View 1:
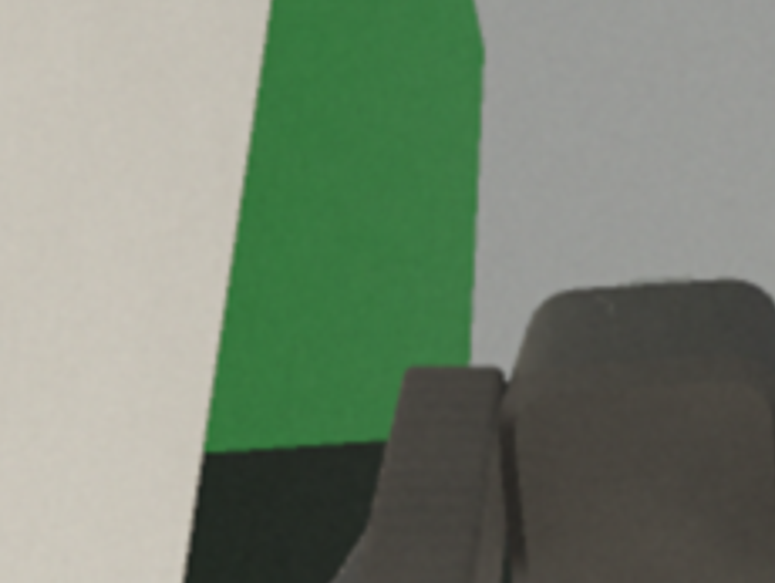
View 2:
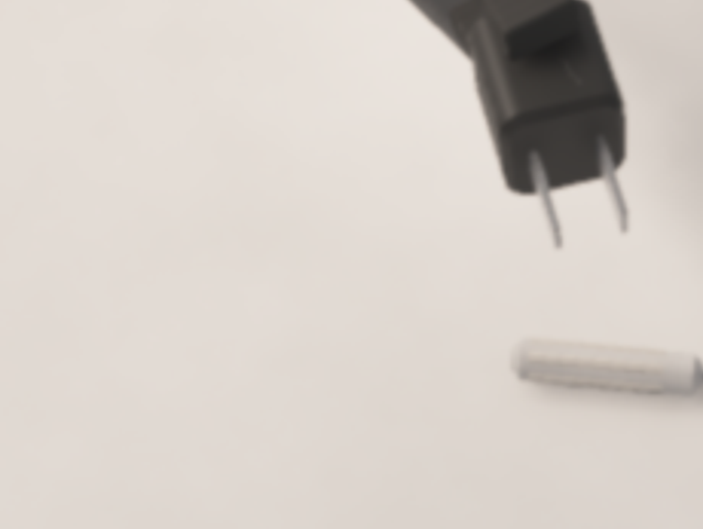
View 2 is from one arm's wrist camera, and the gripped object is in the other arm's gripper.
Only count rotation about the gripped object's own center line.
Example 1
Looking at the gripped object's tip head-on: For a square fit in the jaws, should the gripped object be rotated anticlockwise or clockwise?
Anticlockwise
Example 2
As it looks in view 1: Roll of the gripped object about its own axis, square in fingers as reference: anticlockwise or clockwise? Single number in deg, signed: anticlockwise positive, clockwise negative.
+5
